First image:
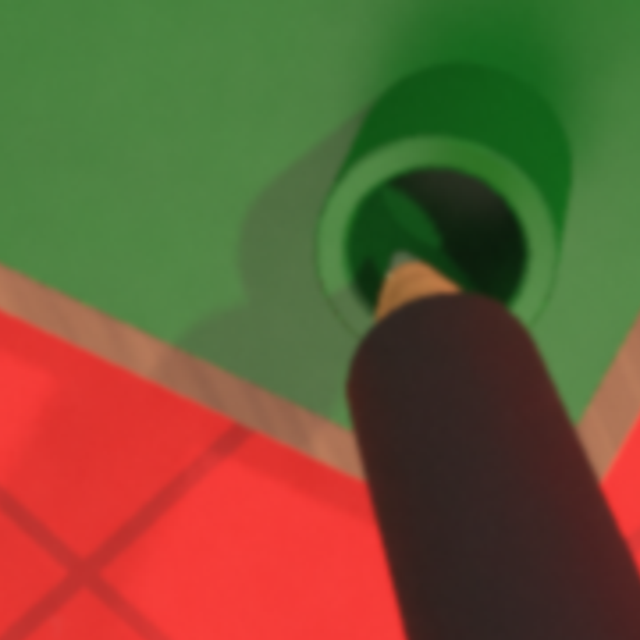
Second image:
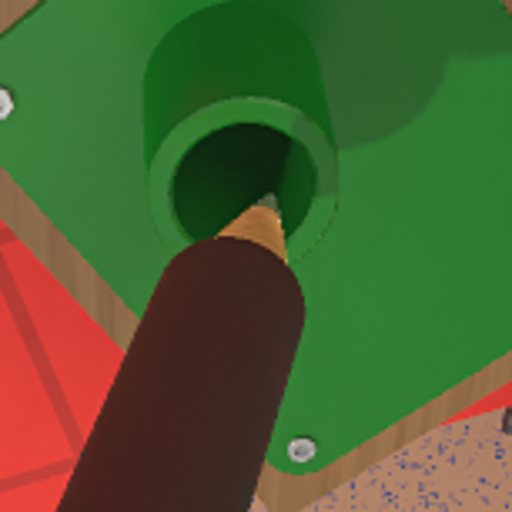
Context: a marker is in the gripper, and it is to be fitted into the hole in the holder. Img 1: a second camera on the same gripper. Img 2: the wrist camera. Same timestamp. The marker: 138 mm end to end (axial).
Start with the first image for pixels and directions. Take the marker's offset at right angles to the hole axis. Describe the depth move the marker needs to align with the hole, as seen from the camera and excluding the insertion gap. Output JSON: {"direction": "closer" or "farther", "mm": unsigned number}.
{"direction": "closer", "mm": 1}

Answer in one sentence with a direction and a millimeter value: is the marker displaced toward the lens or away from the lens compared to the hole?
It is displaced 1 mm away from the lens.

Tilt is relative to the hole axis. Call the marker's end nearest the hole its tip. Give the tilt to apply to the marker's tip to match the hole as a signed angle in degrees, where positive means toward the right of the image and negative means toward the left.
+13°
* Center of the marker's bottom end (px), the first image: x=401, y=260
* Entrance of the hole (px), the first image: x=435, y=254
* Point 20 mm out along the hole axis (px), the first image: x=410, y=336
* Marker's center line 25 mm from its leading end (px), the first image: x=437, y=363
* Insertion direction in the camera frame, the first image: [-0.01, -0.27, 0.96]
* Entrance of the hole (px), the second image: x=243, y=193
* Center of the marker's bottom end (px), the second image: x=269, y=201
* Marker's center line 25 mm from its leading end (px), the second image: x=235, y=292
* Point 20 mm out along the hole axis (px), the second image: x=254, y=283
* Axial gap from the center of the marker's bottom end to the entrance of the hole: 0 mm
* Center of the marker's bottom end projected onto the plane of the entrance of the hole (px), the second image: x=269, y=200
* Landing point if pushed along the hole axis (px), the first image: x=402, y=259

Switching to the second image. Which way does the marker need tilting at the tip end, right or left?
Left
